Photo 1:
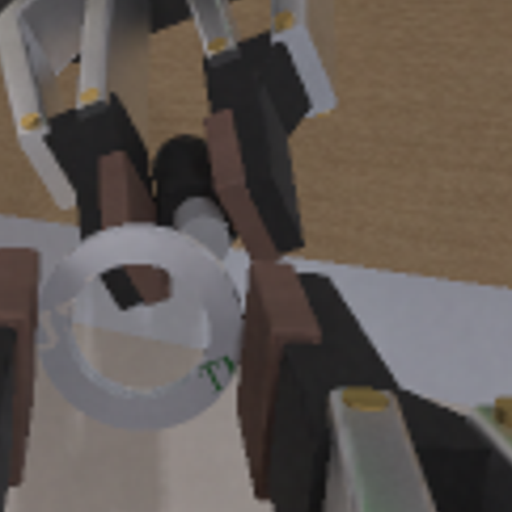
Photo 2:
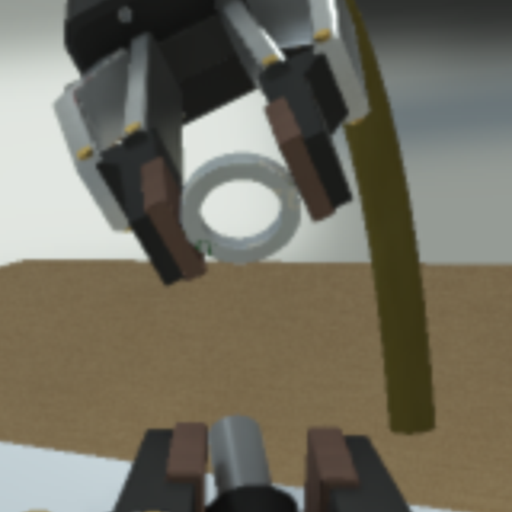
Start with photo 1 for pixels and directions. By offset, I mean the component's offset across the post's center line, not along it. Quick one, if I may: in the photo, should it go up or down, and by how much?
Down, 2.8 mm

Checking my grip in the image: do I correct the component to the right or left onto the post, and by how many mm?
Right, 11.7 mm

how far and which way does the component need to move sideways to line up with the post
11.7 mm right

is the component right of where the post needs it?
no

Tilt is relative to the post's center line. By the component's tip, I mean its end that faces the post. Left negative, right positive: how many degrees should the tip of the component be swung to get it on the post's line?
-5°
